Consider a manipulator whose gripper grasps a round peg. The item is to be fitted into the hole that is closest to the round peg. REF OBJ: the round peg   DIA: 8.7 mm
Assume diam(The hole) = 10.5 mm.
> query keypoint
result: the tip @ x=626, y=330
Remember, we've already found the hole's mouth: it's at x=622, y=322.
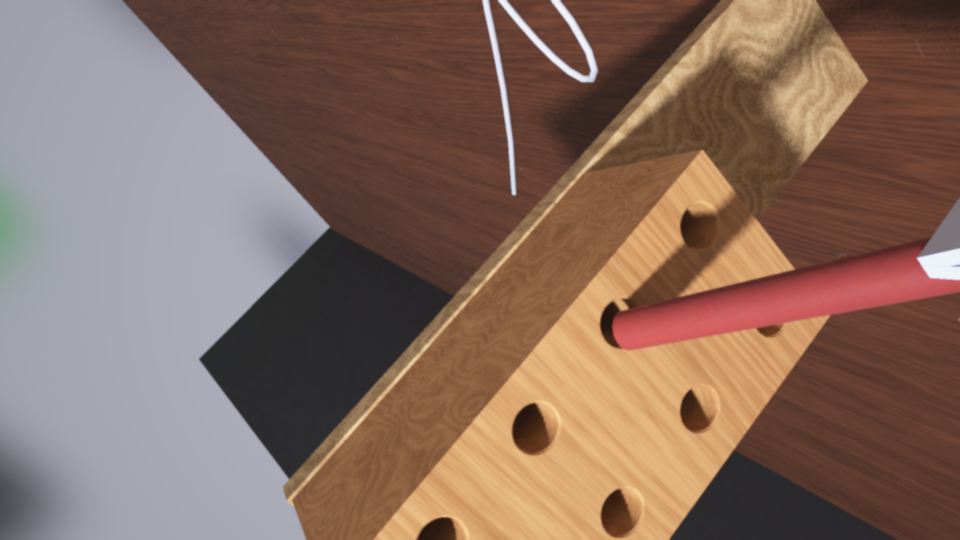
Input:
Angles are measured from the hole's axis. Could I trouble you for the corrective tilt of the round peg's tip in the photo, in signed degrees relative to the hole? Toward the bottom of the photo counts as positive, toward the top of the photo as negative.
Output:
-17.1°

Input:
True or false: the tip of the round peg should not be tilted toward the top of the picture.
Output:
False

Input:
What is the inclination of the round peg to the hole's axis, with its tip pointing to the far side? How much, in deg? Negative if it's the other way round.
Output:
-13.2

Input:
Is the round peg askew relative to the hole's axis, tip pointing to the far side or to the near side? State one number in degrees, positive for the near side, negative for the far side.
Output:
+13.2
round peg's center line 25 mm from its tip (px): x=727, y=309
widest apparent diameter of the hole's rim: 48 px
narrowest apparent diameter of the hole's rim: 41 px
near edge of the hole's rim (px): x=602, y=318
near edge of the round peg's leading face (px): x=612, y=326
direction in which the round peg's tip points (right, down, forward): [-0.60, 0.22, 0.77]
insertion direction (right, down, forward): [-0.37, -0.03, 0.93]
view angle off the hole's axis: 33.6°
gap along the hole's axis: 2 mm
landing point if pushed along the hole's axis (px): x=622, y=329
